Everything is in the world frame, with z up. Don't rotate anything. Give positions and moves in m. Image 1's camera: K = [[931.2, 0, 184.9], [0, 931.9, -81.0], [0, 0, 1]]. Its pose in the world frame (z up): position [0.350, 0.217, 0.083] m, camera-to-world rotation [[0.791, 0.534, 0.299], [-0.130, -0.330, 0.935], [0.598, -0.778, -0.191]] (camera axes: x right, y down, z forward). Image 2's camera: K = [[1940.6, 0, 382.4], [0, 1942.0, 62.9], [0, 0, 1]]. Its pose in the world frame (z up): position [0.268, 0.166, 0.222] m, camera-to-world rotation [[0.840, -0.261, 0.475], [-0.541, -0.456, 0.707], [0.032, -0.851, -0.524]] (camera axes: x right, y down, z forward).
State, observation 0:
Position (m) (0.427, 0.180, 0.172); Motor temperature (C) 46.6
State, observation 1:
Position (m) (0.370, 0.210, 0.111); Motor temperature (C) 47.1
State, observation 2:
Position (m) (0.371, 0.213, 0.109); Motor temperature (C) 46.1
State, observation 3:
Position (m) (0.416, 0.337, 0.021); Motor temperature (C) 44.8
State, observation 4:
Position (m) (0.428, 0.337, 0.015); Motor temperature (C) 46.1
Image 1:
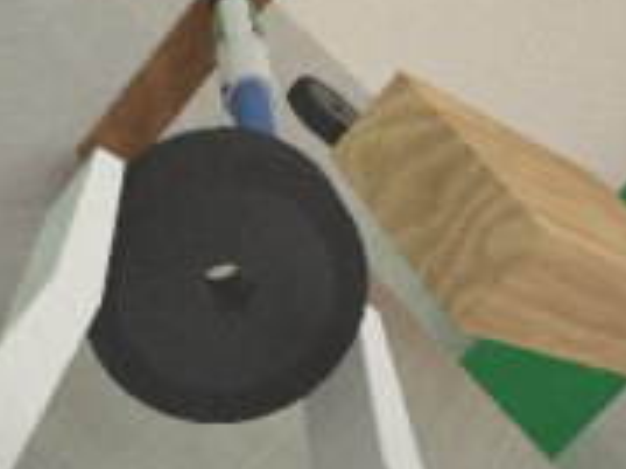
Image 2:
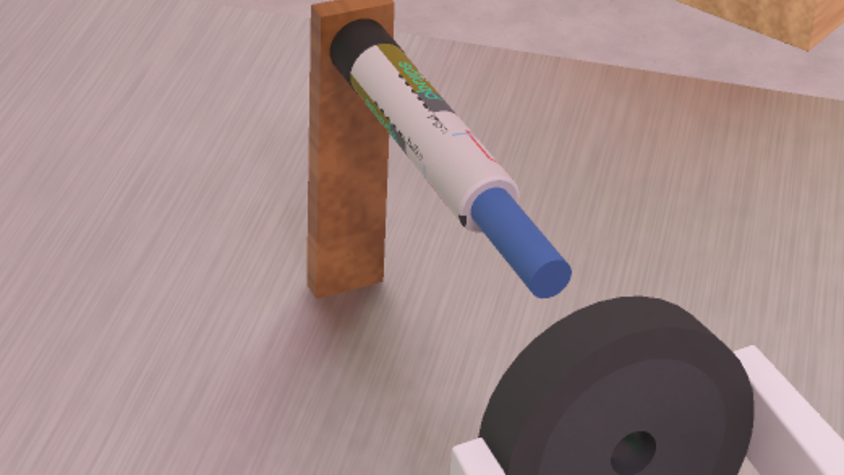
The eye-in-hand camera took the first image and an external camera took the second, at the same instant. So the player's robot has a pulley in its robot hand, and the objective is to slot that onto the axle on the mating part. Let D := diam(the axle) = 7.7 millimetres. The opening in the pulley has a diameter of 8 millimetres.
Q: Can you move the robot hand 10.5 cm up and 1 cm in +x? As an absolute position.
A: (0.438, 0.337, 0.120)
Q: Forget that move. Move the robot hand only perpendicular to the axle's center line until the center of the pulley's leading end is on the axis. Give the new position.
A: (0.430, 0.337, 0.026)
